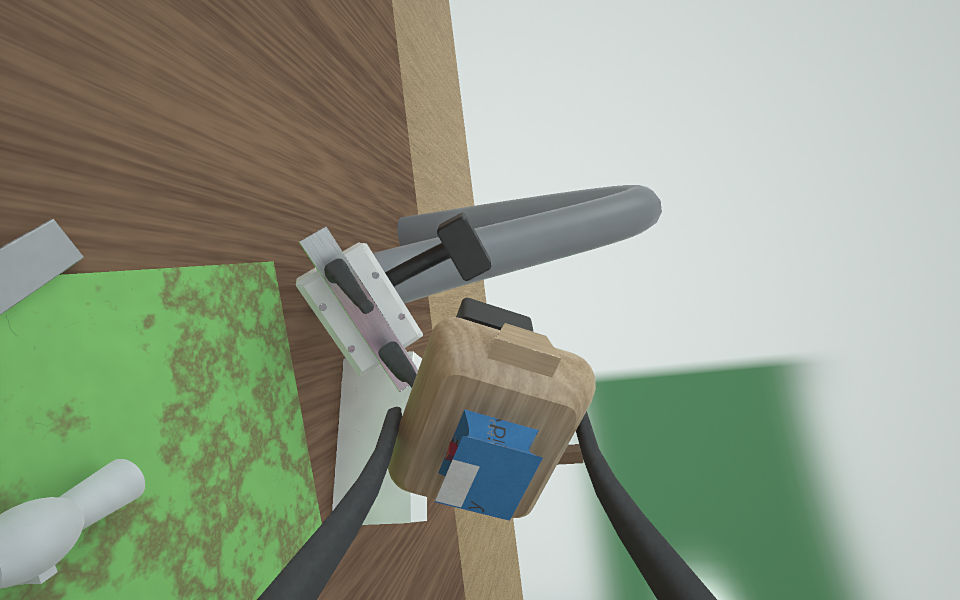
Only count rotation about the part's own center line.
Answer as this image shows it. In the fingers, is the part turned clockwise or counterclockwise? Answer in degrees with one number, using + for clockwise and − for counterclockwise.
19
